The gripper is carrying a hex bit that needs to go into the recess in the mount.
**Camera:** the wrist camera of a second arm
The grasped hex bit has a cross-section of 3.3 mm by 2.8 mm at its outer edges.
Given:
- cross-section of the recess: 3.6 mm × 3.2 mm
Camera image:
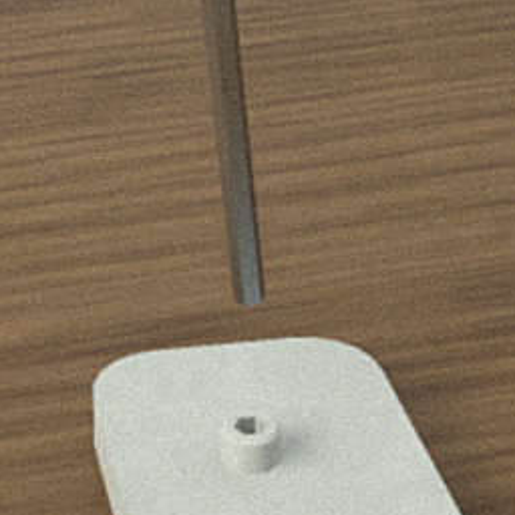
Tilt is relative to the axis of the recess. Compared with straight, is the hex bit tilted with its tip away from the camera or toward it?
It's tilted with its tip away from the camera.
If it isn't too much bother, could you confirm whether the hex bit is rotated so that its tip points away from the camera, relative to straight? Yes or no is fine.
Yes
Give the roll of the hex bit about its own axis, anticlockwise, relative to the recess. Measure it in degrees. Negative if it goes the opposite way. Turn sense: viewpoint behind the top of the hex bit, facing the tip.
1
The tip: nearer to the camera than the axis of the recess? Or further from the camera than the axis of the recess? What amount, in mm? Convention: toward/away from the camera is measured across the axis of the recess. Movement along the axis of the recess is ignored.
Further, 1 mm
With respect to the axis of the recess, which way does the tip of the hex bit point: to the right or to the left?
Right
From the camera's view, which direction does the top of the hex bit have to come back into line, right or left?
Right
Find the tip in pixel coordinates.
[250, 299]
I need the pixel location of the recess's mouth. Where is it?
[250, 425]
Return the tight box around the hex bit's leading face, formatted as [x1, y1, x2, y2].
[234, 291, 265, 307]
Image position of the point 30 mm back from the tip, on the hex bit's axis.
[220, 27]
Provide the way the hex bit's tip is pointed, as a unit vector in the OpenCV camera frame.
[0.14, 0.89, 0.42]
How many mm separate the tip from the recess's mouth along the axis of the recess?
14 mm
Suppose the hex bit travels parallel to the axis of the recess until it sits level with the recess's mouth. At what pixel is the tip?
[248, 419]
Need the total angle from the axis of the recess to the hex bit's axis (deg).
6°
